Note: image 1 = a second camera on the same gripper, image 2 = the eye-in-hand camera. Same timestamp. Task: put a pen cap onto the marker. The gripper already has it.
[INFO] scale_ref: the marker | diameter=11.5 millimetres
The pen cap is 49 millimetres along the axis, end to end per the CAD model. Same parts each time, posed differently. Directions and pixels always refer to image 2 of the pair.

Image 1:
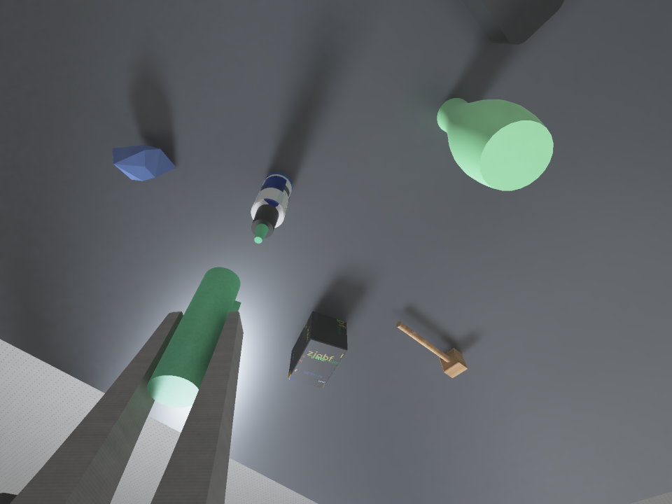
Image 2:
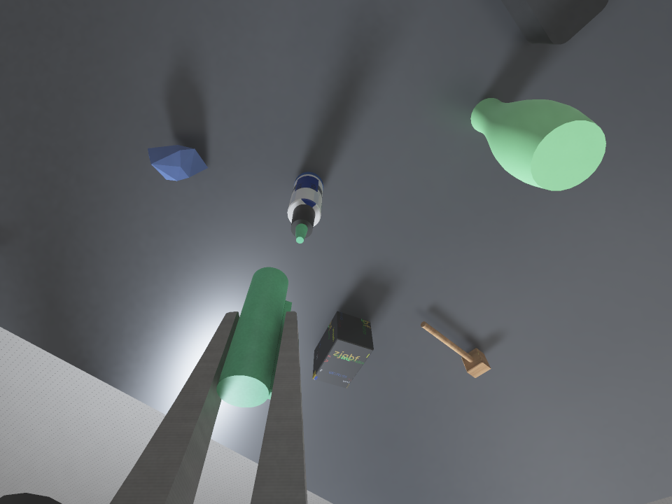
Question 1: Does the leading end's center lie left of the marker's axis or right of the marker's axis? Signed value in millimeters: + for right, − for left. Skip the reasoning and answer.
-8.3
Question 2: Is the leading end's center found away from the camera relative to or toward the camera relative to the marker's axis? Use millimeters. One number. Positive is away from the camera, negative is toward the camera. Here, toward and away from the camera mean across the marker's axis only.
5.7
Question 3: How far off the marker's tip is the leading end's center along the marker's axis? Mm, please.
26.0 mm

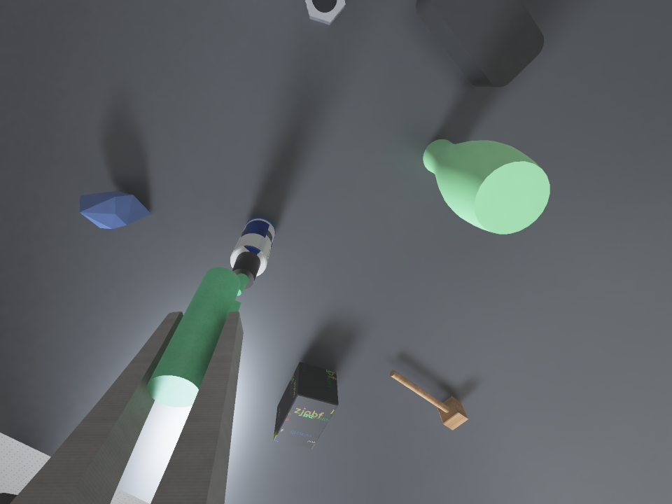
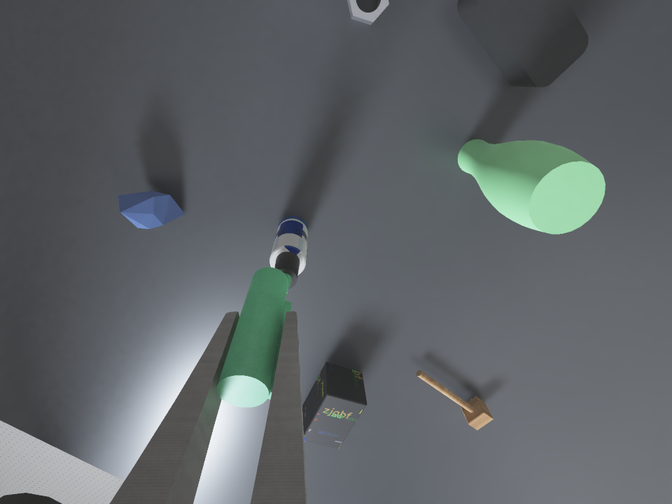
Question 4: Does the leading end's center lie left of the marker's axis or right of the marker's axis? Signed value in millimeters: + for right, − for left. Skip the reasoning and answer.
-5.6
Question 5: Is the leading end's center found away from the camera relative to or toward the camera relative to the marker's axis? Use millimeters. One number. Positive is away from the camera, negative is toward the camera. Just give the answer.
-5.8
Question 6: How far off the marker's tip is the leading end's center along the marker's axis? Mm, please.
2.9 mm

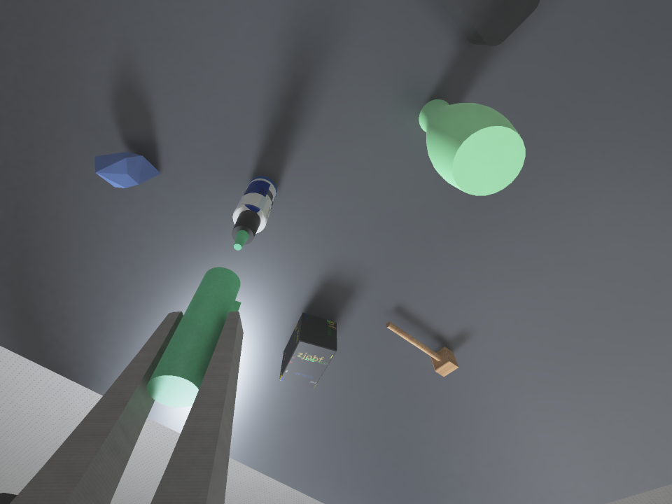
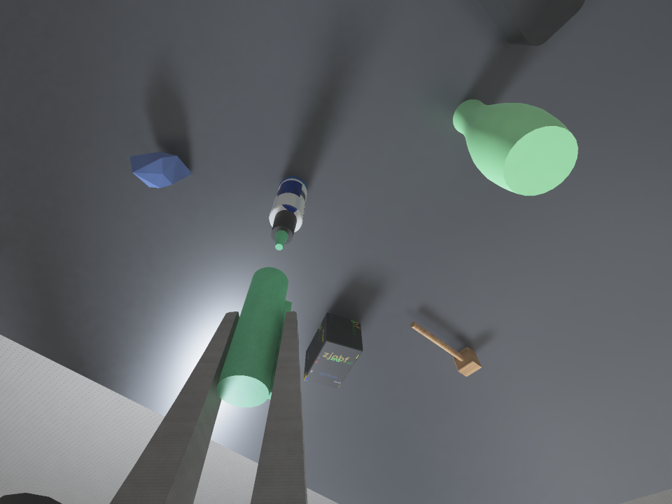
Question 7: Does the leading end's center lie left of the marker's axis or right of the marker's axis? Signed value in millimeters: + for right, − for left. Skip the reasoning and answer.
0.0
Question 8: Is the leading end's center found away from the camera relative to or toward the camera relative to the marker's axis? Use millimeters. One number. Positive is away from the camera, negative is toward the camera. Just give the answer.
0.0
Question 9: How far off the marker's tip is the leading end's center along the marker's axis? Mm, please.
25.2 mm

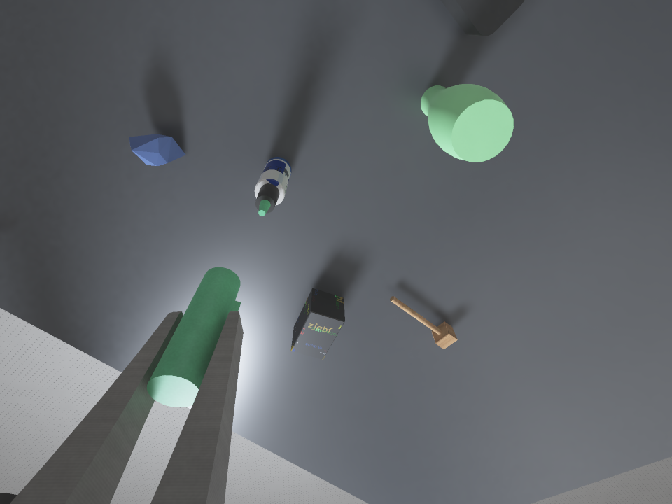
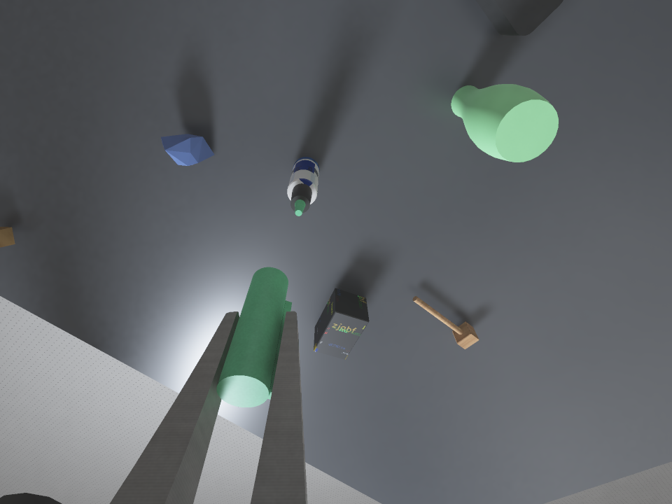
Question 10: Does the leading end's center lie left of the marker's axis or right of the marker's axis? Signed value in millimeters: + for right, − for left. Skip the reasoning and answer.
-5.8
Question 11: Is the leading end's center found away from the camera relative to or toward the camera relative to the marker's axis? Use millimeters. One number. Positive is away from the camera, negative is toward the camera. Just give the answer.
5.9
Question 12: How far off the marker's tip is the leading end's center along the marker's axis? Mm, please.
51.6 mm
